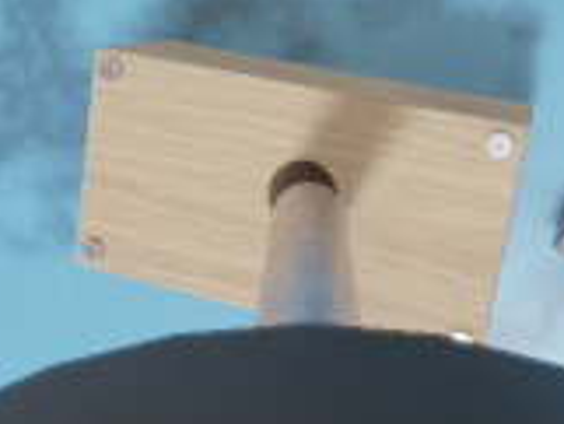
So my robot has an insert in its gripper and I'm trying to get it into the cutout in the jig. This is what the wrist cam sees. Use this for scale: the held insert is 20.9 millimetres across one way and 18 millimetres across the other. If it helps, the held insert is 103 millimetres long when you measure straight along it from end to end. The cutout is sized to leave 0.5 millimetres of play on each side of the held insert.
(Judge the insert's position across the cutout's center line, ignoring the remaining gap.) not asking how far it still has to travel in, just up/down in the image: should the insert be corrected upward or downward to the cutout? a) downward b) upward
b
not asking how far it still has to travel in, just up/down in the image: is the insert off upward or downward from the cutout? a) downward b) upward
a
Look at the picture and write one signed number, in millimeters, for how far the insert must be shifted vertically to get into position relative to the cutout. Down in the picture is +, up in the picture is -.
-3.2 mm
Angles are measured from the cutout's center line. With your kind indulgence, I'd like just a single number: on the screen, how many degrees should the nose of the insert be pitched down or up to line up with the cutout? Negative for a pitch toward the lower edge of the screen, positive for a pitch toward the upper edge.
-2°
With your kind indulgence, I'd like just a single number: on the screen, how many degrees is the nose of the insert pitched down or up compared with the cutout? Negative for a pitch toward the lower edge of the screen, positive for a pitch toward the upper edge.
+2°
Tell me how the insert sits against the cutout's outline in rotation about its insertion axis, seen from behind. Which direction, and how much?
Counterclockwise, 8 degrees
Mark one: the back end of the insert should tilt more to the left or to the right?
left
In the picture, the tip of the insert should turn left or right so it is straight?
right
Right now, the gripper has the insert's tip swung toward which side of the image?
Left
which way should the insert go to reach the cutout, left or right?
left
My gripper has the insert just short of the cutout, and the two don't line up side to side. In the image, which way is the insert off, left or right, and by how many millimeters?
Right, 4.4 mm
